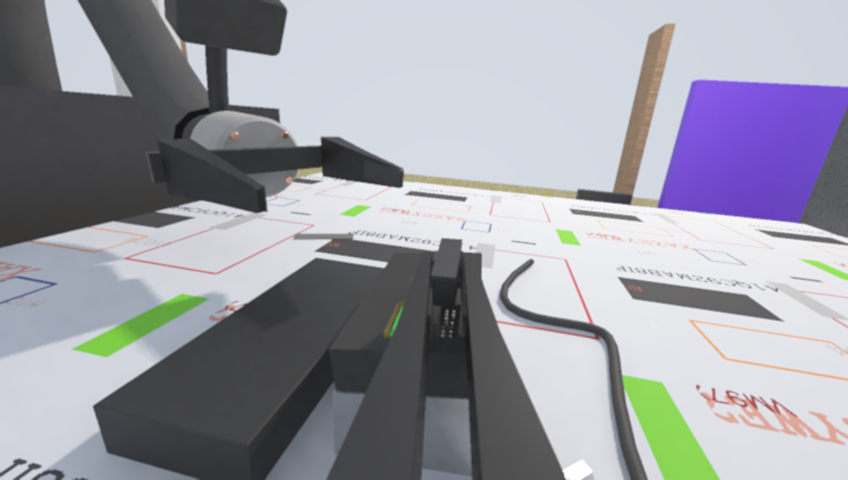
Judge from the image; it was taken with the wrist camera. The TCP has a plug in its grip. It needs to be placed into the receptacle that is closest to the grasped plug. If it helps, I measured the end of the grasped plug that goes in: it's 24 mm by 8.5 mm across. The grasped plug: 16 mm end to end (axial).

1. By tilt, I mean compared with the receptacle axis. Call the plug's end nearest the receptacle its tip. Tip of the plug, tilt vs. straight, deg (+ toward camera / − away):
-14°
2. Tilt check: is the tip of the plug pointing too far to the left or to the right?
left
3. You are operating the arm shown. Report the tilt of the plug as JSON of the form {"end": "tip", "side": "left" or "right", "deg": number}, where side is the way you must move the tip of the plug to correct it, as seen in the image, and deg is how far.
{"end": "tip", "side": "right", "deg": 2}
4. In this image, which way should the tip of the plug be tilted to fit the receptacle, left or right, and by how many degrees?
Right, 2 degrees
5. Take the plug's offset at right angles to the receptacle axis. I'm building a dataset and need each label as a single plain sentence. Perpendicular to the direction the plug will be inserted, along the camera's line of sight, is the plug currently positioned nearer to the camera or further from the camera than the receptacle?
It is positioned further from the camera.
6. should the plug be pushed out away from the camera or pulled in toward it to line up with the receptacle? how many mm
pulled in toward the camera, 6 mm
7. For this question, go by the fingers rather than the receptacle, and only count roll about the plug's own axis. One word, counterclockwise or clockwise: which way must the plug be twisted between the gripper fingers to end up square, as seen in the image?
counterclockwise
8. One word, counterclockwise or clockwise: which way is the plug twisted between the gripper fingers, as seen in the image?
clockwise
